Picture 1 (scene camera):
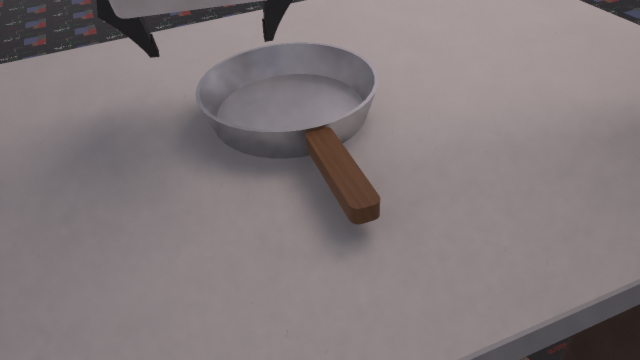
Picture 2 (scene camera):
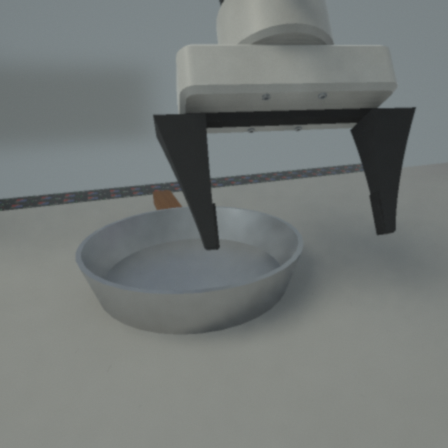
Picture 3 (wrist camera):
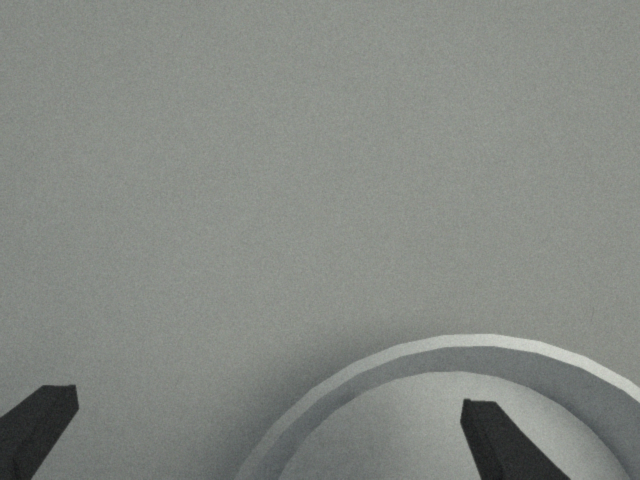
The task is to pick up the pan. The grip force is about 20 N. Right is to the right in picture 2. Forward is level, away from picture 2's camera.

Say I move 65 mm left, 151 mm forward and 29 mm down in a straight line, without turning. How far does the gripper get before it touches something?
About 131 mm
